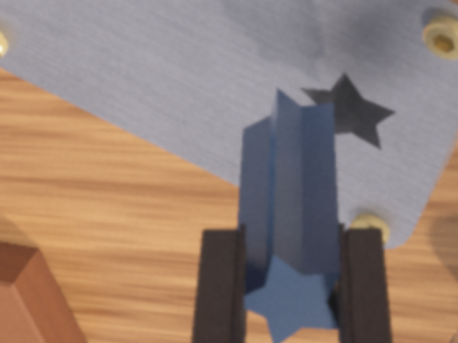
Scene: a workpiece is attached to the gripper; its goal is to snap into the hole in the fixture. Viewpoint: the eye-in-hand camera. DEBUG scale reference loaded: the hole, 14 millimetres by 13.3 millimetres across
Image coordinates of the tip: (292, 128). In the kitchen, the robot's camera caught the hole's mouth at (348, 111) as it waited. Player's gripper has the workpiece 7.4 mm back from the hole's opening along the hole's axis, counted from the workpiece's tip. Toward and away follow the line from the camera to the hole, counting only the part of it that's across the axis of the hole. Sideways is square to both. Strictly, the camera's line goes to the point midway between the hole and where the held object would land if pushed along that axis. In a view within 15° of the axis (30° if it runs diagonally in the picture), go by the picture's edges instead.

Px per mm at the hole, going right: 7.6
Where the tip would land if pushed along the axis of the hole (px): (316, 90)
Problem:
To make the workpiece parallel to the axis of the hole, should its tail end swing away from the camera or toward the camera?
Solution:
Away
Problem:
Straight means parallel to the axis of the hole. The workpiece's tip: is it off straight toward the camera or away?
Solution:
Away, by 26.6°.
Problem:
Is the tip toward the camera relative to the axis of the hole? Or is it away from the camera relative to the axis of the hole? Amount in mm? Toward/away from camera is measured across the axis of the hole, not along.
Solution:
0 mm
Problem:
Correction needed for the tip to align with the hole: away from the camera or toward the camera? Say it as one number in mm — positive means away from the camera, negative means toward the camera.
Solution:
0
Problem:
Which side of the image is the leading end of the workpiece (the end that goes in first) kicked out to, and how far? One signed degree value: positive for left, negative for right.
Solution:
15.6°
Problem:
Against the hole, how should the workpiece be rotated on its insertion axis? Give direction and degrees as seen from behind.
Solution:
Clockwise 15.5°
